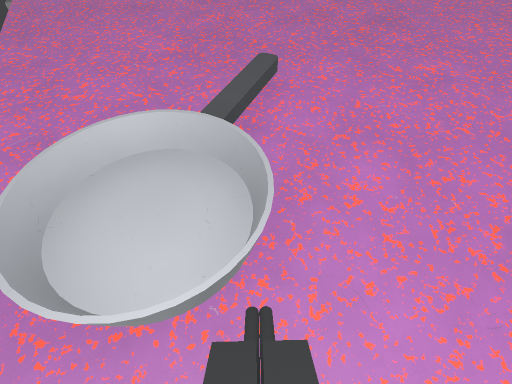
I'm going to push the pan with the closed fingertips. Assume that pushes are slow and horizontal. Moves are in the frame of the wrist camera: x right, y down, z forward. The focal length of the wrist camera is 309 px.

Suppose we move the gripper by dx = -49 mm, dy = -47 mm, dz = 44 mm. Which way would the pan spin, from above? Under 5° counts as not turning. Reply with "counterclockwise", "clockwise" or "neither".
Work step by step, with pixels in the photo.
The push goes from (259, 326) to (180, 220).
In the photo, it goes mostly up.
The center of mass is at (158, 199). Projected to the push's height, it's at (156, 194).
The push's line passes through the center of mass.
Pushing up, through the center of mass, slides it with almost no turn.
Answer: neither

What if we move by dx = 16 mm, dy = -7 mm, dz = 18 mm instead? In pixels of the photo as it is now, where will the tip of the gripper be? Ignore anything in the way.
(288, 299)

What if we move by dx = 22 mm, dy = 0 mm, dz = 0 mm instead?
(305, 326)
